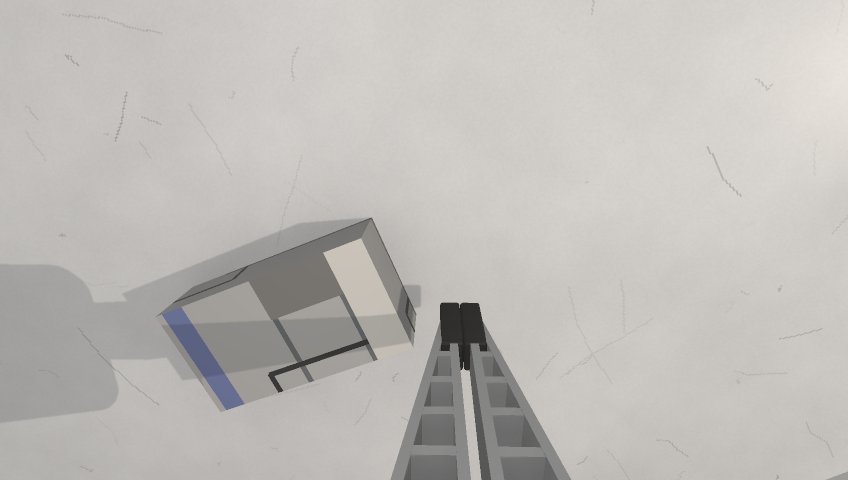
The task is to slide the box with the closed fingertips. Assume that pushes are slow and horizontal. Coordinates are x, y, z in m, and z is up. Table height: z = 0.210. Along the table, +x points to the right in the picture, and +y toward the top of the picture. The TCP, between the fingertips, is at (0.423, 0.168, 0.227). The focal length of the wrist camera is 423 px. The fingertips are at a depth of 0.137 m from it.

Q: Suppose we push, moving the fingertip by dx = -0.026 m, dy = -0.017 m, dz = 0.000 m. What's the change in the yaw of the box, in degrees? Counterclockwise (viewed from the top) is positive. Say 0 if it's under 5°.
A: -18

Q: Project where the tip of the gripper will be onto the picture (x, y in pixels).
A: (380, 357)

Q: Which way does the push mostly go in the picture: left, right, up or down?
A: left

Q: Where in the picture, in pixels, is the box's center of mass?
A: (295, 315)

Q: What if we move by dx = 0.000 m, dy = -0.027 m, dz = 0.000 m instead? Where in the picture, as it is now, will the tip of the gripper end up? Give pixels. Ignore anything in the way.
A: (457, 384)

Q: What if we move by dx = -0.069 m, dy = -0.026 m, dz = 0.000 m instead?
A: (258, 378)

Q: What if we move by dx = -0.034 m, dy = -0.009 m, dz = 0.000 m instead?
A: (355, 337)

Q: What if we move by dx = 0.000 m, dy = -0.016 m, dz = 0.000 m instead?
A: (458, 357)

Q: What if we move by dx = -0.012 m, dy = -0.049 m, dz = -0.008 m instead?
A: (424, 416)
